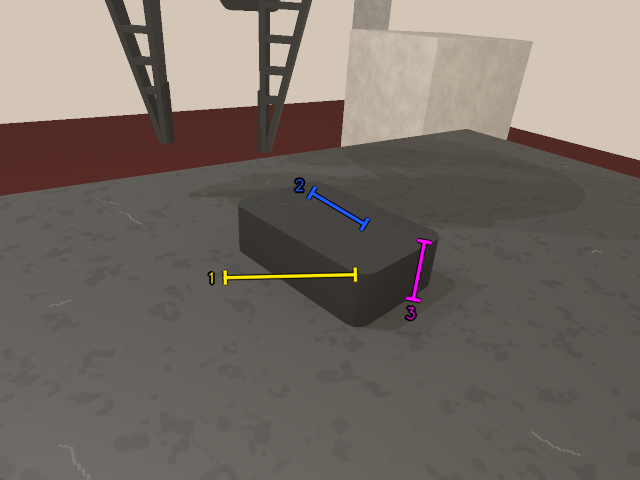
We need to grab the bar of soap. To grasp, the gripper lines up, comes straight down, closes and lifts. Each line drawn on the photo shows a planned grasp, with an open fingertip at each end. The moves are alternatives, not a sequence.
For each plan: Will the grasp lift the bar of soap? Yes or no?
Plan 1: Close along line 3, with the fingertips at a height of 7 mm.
No
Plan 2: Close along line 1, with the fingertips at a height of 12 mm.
No
